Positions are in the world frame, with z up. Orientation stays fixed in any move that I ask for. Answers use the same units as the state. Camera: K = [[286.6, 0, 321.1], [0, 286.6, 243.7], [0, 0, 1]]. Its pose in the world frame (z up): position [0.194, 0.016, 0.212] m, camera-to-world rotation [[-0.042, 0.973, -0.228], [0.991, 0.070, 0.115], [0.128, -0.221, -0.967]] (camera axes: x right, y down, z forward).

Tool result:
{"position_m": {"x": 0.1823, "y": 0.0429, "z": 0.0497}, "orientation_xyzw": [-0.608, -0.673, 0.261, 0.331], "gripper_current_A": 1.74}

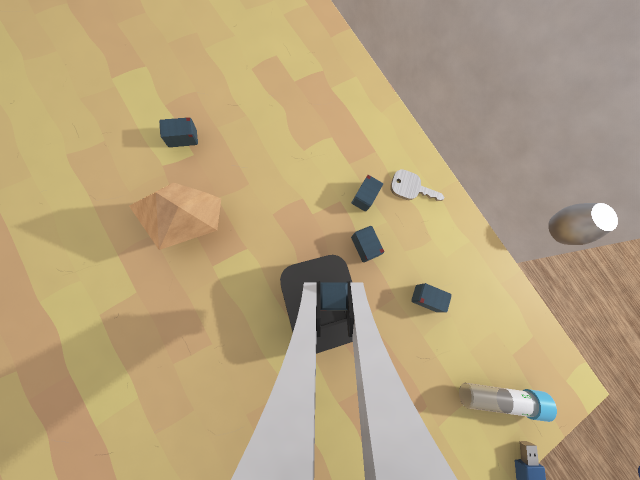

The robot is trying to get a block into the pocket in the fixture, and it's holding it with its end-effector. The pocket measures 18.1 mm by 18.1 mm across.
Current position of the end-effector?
{"x": 0.1823, "y": 0.0429, "z": 0.0497}
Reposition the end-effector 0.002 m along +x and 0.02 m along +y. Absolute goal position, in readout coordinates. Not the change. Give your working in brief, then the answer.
Now at {"x": 0.1823, "y": 0.0429, "z": 0.0497}
Move by {"x": 0.0020, "y": 0.0200, "z": 0.0000}
x: 0.1823 + 0.0020 = 0.1843
y: 0.0429 + 0.0200 = 0.0629
z: 0.0497 + 0.0000 = 0.0497
Final answer: {"x": 0.1843, "y": 0.0629, "z": 0.0497}
